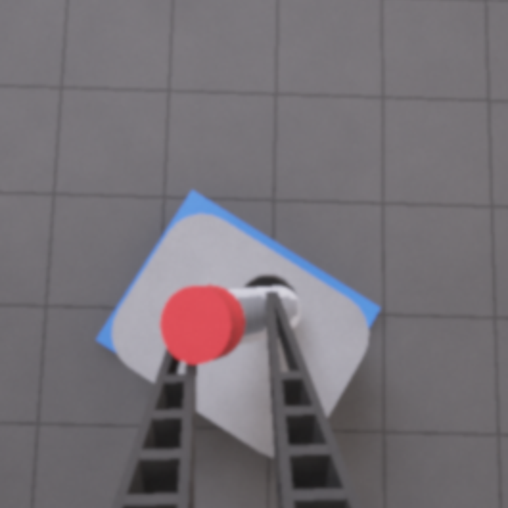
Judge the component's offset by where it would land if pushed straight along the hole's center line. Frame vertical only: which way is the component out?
Toward the bottom

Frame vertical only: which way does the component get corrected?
Toward the top

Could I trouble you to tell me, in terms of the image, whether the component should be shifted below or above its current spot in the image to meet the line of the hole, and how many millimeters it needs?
Above, 1.2 mm

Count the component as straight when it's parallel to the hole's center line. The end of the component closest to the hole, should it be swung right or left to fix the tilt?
It should be swung left.

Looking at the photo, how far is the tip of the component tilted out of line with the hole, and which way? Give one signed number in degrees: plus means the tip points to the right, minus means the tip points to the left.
21°

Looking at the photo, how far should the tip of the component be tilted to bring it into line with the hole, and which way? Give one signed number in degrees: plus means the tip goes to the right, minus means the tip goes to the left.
-21°

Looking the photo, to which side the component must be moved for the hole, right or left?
Left
